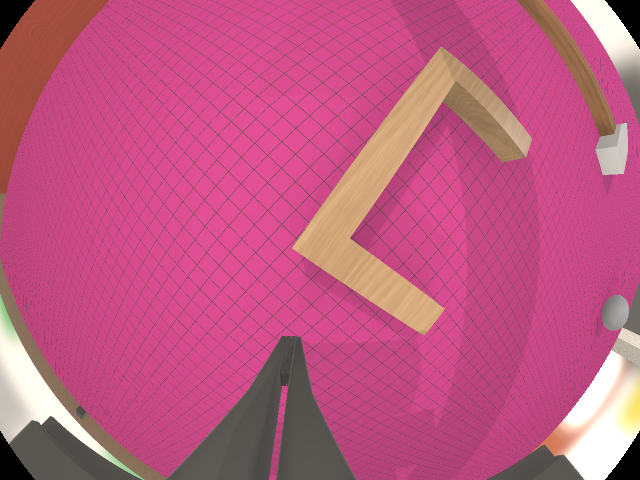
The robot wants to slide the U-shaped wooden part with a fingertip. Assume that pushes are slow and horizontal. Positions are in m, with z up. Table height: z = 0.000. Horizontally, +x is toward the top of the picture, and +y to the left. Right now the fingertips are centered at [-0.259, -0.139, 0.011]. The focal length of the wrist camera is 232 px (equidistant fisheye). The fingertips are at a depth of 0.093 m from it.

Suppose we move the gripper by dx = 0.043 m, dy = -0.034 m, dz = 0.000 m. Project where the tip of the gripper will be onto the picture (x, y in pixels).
[376, 242]

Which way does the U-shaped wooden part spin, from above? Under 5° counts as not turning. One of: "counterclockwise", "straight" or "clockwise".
straight

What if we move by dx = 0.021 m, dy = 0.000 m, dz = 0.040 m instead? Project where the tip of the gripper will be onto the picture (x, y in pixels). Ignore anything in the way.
[273, 353]

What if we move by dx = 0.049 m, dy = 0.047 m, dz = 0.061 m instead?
[53, 252]

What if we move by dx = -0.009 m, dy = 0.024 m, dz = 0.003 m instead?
[240, 357]
